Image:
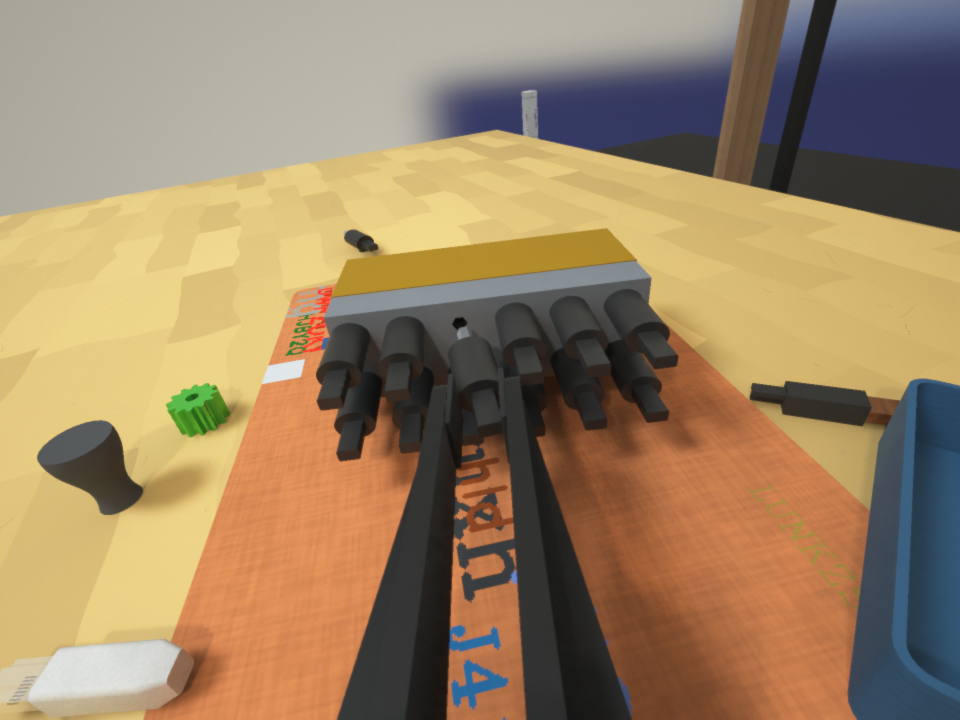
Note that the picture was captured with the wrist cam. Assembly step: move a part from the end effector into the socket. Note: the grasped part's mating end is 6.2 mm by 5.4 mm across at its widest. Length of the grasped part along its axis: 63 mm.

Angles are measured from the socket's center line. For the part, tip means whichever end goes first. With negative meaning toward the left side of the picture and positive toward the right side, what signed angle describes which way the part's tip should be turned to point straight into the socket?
+5°

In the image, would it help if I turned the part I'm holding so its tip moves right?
Yes
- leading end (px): (464, 332)
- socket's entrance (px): (459, 323)
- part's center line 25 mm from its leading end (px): (473, 364)
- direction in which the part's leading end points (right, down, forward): [-0.17, -0.54, 0.82]
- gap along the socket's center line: 8.1 mm
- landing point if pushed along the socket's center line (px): (463, 323)
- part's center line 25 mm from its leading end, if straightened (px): (467, 365)
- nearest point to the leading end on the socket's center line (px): (460, 332)
